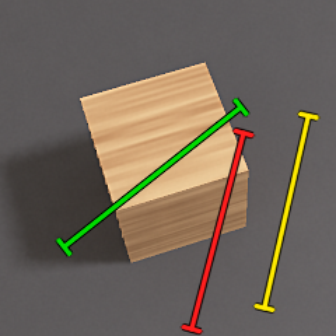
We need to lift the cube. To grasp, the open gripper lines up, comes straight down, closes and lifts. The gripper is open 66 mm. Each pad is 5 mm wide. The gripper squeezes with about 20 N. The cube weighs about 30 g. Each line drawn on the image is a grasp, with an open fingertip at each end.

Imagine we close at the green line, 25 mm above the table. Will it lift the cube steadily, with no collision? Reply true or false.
true
